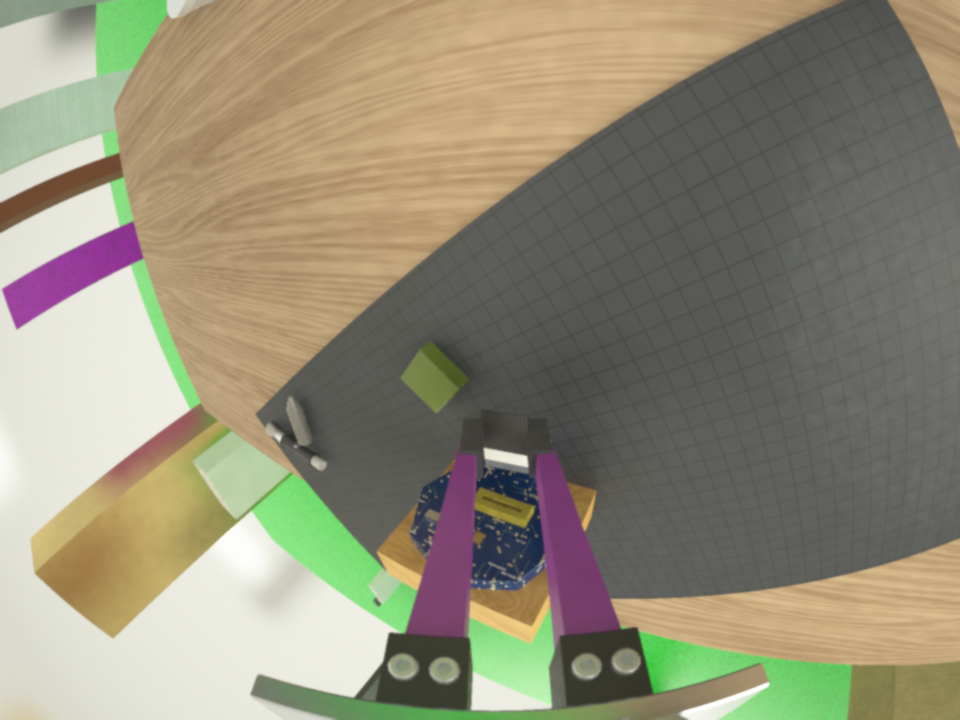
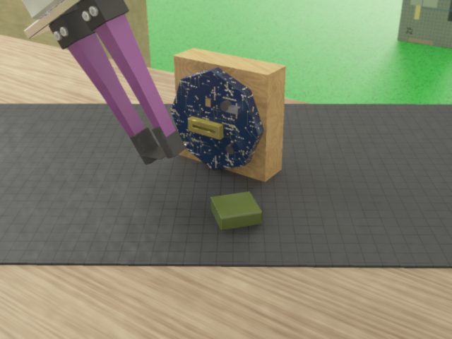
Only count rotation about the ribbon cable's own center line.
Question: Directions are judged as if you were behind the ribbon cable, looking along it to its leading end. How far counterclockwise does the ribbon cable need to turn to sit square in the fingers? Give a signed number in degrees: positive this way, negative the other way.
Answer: 19

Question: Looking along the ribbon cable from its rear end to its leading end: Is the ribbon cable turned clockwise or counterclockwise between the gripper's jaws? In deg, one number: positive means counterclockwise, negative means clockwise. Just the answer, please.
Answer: -19

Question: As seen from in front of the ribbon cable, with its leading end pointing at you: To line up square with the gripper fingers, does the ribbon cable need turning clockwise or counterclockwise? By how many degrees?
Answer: Clockwise, 19°
